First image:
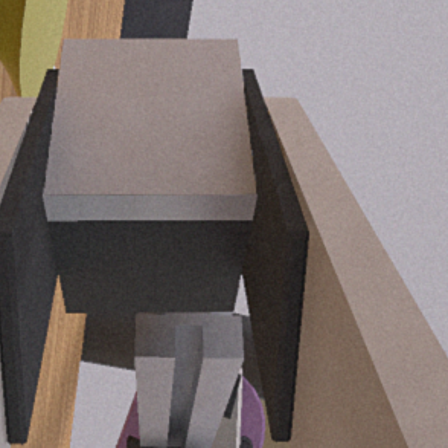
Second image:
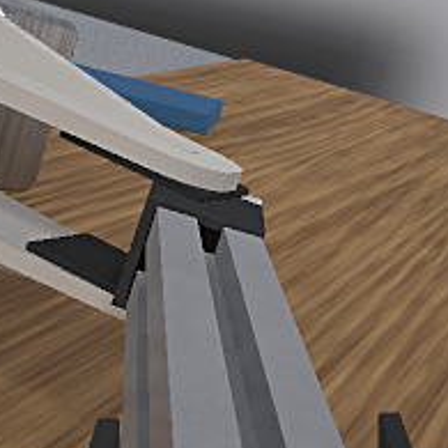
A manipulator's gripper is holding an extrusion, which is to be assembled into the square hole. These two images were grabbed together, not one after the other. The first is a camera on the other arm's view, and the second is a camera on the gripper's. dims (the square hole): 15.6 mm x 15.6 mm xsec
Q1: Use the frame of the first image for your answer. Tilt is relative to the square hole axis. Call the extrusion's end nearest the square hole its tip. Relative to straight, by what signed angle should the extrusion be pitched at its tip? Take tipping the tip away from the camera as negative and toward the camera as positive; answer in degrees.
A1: -5°

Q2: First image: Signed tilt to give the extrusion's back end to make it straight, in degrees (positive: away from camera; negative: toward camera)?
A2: -5°

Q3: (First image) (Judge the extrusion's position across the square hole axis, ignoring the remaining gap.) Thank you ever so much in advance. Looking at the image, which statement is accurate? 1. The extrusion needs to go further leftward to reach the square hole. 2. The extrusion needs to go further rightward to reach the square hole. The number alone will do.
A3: 1
